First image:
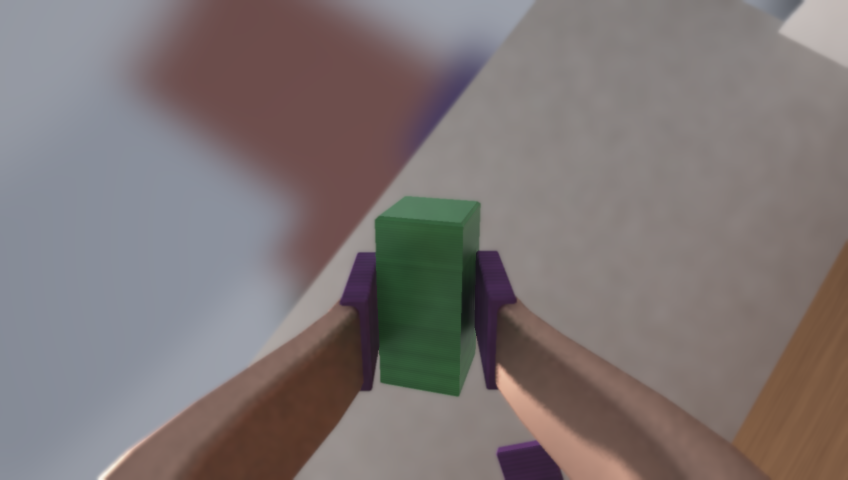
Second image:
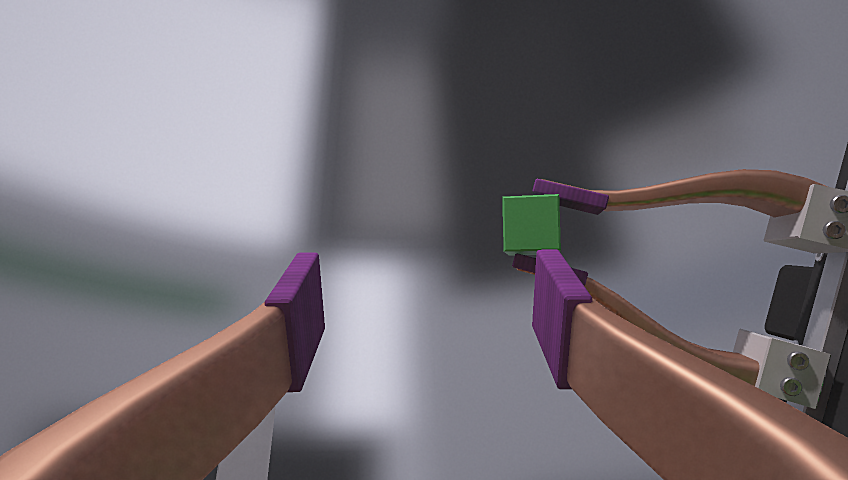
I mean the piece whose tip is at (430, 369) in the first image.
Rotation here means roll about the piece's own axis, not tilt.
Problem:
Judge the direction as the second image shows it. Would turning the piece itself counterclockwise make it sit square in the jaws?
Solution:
no
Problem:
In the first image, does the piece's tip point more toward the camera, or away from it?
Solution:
away
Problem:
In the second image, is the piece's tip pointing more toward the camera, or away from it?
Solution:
toward
